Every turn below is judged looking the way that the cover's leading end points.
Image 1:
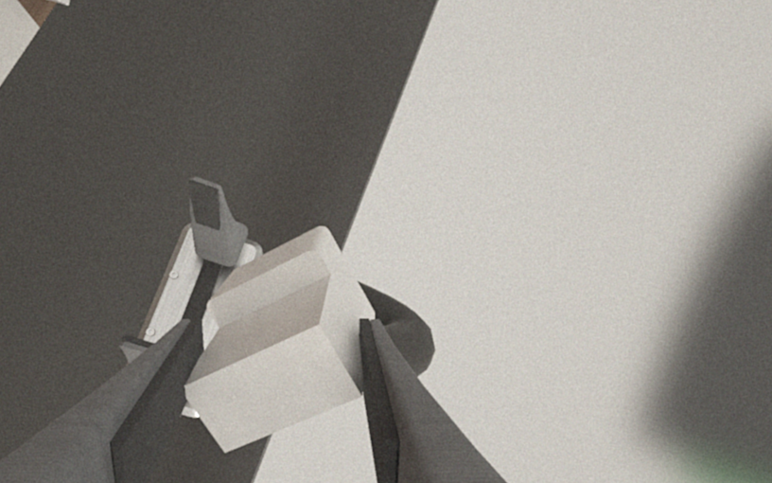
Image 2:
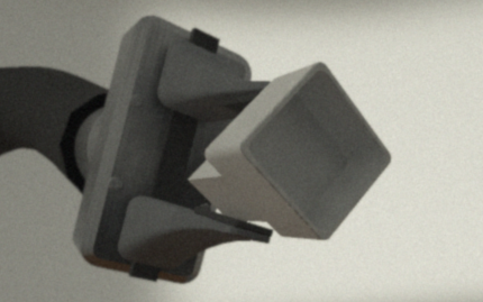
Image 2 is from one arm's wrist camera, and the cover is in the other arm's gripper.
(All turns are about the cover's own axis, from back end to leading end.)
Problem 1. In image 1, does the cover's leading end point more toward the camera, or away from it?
Away
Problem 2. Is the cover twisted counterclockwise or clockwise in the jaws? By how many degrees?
Counterclockwise, 29°
